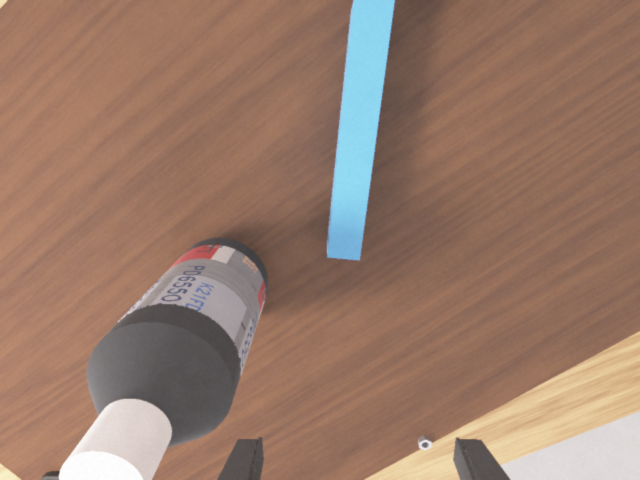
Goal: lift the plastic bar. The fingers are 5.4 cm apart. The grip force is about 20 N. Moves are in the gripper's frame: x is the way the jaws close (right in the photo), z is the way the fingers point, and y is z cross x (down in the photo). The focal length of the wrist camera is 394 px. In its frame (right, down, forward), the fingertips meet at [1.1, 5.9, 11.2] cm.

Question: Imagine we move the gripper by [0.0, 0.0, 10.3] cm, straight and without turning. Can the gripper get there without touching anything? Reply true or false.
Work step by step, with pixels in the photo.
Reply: Path of the gripper's tip: [358, 448] to [343, 288]
Height above the table: 16.9 cm to 6.6 cm
Nothing is in the way.
Answer: true
